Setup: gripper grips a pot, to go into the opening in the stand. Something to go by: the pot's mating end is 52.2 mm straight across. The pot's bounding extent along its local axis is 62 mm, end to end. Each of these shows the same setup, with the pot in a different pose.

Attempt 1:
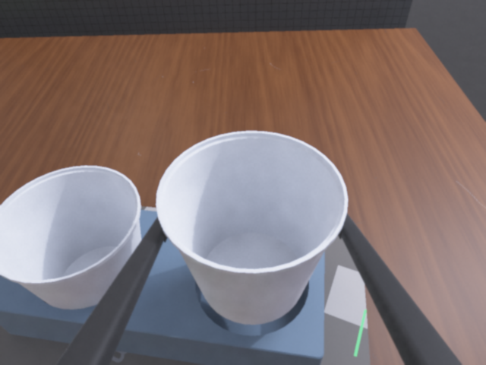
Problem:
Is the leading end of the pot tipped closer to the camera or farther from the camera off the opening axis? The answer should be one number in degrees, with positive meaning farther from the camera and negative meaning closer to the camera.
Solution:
0

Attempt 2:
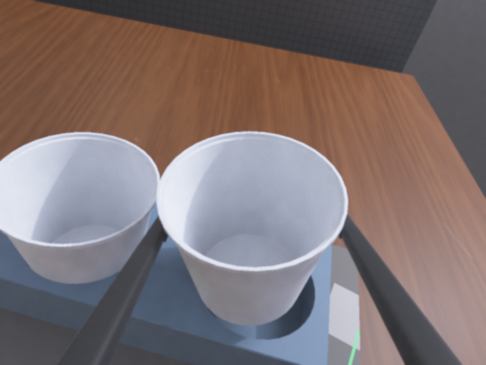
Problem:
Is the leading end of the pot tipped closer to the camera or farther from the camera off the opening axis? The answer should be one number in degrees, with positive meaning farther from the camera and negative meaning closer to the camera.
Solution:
4

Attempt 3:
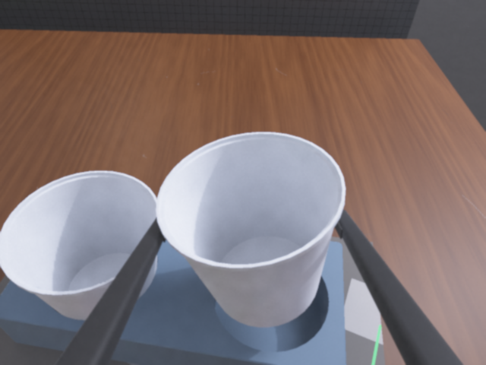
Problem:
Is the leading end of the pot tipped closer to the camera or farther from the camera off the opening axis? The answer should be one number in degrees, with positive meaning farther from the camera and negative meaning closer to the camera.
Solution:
-1

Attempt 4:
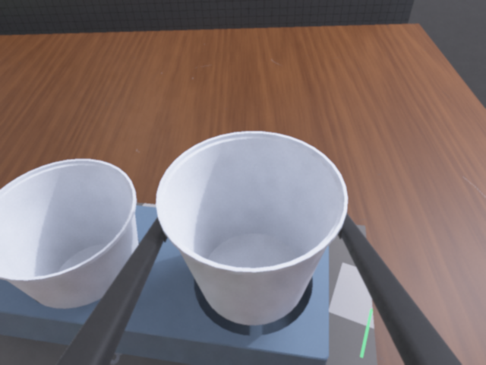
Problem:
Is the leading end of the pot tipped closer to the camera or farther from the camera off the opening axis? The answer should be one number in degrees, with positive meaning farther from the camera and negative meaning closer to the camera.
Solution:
0

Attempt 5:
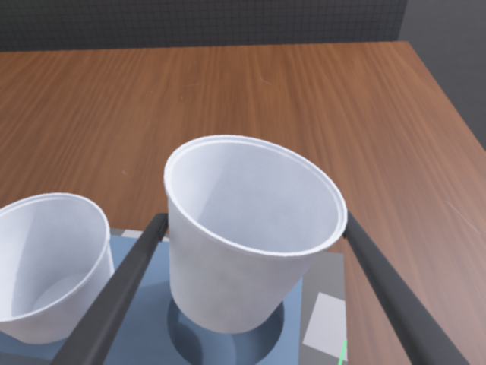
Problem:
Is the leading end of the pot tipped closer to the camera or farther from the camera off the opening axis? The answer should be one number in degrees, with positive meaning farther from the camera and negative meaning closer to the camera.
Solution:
-6

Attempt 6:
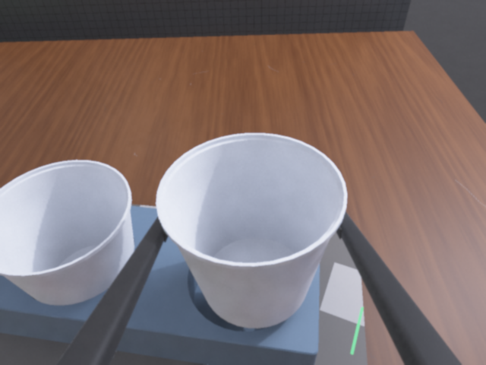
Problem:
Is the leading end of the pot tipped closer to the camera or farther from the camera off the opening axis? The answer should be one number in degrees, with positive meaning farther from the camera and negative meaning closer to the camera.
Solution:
-2

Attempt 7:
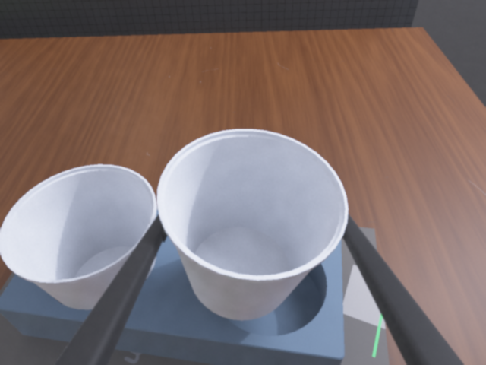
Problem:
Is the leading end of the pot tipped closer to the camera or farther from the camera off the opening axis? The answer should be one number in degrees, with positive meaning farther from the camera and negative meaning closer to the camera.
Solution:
4

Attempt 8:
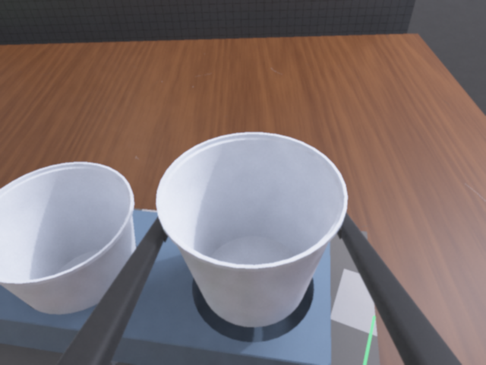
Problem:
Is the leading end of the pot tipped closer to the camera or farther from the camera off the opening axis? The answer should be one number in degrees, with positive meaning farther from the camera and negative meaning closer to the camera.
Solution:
0
